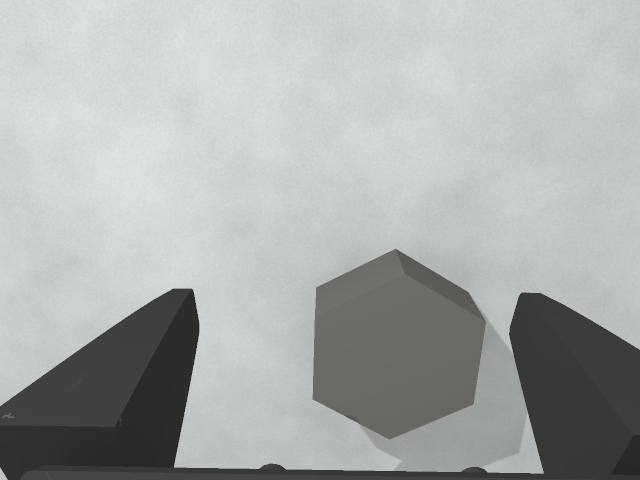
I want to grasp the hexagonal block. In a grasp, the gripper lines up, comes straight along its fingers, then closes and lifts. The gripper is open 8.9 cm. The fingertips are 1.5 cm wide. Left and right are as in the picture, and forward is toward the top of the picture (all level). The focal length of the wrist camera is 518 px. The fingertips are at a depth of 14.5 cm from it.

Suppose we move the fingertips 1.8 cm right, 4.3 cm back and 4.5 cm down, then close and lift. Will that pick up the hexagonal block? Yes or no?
Yes

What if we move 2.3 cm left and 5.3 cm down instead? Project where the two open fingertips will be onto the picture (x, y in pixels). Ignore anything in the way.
(169, 243) and (405, 246)

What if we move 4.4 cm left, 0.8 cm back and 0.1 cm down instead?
(47, 331) and (354, 335)

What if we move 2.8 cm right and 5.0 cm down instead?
(303, 246) and (543, 249)

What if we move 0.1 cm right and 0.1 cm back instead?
(201, 312) and (517, 317)
